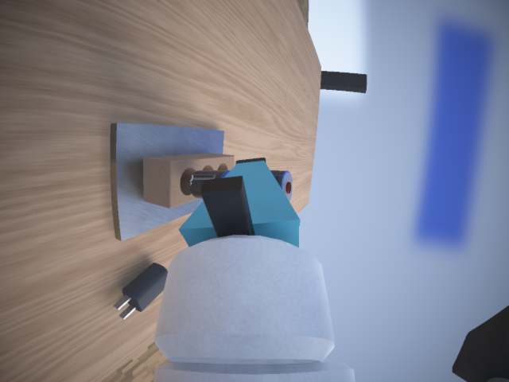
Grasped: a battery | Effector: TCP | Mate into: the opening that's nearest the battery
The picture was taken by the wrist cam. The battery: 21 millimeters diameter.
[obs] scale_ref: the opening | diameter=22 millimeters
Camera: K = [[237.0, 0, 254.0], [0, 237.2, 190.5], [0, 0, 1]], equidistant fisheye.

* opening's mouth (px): [189, 181]
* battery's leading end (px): [198, 184]
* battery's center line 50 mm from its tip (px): [258, 186]
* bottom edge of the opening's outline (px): [186, 195]
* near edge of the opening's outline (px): [180, 180]
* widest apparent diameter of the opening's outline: 28 px
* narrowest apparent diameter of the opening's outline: 17 px
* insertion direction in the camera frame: [-0.92, -0.15, 0.36]
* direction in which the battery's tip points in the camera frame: [-0.89, -0.04, 0.45]
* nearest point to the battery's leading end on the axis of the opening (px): [199, 183]
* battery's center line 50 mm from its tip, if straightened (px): [260, 194]
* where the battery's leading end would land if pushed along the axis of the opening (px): [188, 182]
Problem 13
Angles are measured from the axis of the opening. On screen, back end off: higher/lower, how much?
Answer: Higher, 6°
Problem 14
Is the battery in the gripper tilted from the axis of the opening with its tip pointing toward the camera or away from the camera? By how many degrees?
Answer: away, 6°
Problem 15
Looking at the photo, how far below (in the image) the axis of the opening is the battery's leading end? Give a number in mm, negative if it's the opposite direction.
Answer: +0.8
